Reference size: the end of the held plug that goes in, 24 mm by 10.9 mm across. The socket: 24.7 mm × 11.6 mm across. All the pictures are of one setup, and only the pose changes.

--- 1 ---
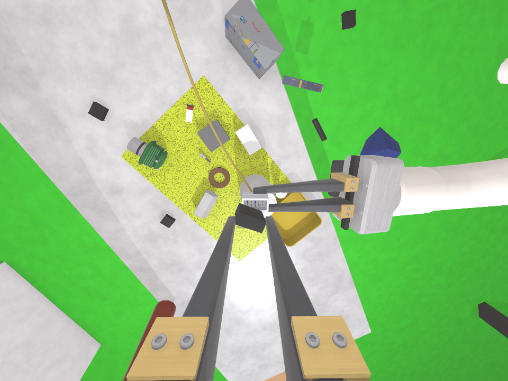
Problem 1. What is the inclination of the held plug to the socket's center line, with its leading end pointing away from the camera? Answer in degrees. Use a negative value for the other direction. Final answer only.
0.6
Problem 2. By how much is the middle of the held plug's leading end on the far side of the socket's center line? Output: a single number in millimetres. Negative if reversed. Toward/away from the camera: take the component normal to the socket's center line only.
-0.1
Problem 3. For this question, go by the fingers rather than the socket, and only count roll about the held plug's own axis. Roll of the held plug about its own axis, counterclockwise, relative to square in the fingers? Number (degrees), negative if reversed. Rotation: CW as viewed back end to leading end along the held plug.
-22.7
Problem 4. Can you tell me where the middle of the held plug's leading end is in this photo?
(248,211)
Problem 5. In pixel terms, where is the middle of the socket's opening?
(255,205)
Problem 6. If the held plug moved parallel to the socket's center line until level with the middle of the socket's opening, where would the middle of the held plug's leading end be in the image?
(248,205)

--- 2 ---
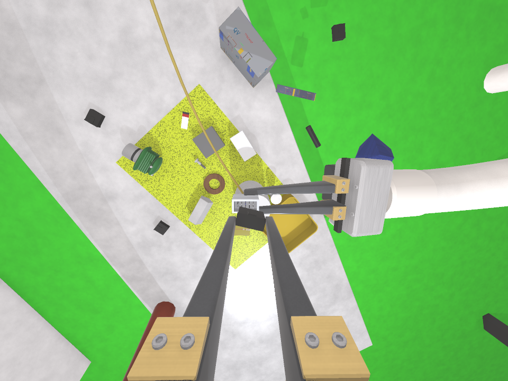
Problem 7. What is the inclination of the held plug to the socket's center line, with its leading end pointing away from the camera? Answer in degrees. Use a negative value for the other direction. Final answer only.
5.7
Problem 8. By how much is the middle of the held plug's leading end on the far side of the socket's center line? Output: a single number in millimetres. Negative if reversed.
2.7
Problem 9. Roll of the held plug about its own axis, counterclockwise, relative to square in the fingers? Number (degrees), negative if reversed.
-13.7
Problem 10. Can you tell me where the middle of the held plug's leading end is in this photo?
(250,214)
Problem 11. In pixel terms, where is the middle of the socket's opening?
(245,206)
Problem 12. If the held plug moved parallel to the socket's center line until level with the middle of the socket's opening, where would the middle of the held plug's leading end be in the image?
(250,208)

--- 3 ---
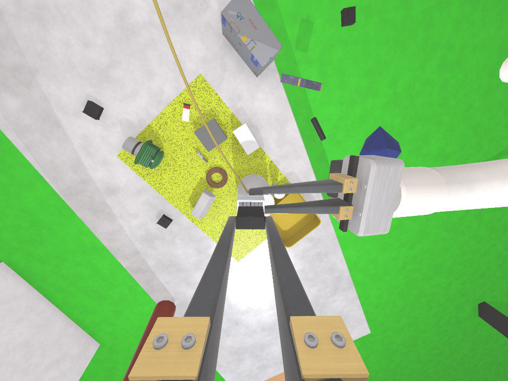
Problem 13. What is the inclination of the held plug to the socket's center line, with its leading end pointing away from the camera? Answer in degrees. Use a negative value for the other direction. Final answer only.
0.0
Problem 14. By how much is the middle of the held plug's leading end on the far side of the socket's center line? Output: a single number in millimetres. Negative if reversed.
0.0
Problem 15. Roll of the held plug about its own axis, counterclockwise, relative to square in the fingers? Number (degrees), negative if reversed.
0.0
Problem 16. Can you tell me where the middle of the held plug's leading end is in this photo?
(250,211)
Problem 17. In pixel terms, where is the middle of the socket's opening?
(250,207)
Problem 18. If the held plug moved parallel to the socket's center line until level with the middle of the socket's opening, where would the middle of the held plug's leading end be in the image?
(250,207)

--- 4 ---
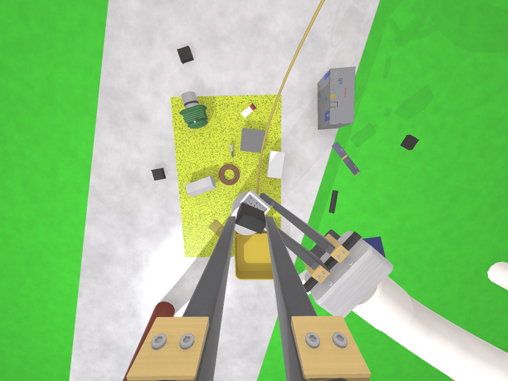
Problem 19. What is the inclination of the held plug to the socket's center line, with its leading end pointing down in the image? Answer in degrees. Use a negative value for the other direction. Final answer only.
-11.5
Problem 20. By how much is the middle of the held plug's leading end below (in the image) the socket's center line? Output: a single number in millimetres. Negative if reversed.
3.4
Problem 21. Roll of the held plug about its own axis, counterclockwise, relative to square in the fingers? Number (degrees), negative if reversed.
-24.1
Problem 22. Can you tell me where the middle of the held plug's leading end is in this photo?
(250,211)
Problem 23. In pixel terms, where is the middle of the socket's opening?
(255,205)
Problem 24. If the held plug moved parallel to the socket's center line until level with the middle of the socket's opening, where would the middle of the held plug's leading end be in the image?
(251,208)

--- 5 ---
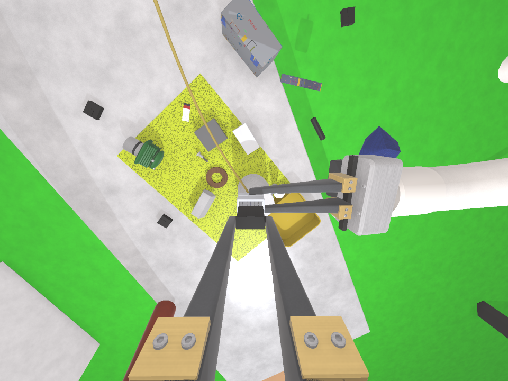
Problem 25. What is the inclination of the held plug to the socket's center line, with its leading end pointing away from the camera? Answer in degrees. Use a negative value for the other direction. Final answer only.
0.1
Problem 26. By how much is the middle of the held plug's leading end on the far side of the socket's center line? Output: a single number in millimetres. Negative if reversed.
0.0
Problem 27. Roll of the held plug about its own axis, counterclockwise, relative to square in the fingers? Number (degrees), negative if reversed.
0.0
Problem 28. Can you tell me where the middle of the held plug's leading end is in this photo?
(250,211)
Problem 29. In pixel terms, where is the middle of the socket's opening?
(250,206)
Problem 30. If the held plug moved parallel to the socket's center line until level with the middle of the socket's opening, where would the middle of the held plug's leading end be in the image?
(250,206)
